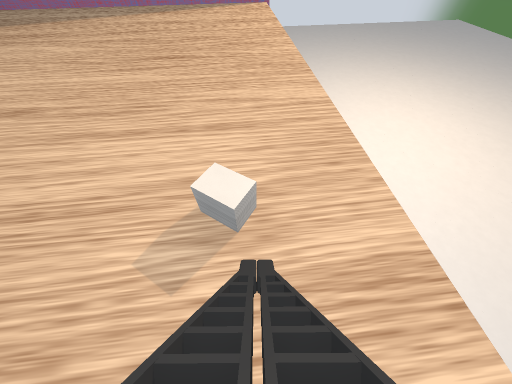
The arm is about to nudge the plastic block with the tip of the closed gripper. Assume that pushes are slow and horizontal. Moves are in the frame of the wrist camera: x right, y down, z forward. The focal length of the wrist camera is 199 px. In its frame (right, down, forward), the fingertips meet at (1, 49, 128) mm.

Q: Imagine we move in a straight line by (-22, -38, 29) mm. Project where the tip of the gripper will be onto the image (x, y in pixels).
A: (229, 205)

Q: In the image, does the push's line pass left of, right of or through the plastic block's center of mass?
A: Through it

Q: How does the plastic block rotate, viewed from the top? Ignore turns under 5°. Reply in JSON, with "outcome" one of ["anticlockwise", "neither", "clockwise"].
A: {"outcome": "neither"}

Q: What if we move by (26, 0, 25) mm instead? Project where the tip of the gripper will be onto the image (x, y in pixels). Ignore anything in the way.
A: (290, 254)

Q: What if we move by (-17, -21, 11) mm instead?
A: (232, 230)

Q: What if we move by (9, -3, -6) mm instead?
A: (270, 266)

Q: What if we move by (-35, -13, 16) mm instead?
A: (208, 241)
